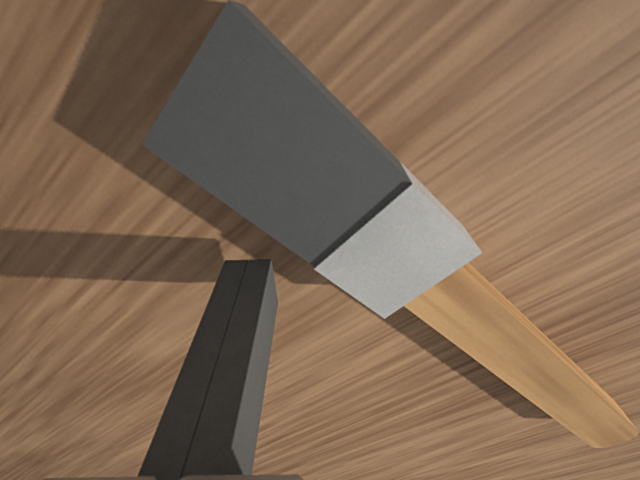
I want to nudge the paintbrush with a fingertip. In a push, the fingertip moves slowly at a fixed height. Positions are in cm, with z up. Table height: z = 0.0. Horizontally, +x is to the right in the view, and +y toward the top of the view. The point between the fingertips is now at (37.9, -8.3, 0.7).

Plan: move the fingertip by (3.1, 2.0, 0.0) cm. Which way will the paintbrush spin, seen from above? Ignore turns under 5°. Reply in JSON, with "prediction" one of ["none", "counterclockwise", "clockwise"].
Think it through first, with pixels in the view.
The push goes from (253, 280) to (374, 218).
In the view, it goes mostly right.
The center of mass is at (455, 298).
The push's line passes above the center of mass.
Pushing right, above the center of mass, turns it clockwise.
Answer: {"prediction": "clockwise"}
